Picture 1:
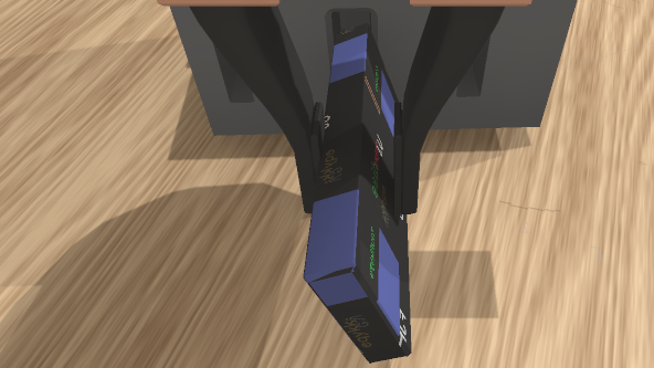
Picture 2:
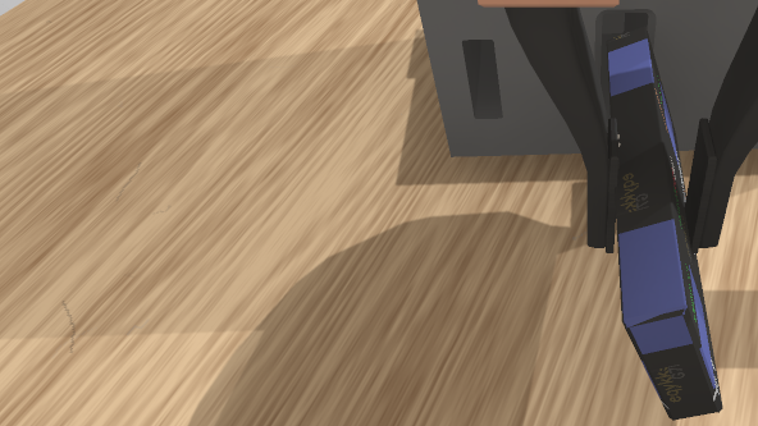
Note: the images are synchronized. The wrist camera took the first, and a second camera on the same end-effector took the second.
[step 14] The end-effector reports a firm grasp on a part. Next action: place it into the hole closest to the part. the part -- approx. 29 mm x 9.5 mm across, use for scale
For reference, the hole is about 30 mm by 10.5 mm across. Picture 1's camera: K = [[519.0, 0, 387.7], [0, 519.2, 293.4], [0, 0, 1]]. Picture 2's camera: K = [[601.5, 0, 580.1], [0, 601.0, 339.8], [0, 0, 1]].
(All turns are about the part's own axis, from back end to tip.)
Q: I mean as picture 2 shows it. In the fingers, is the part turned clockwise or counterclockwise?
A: Counterclockwise
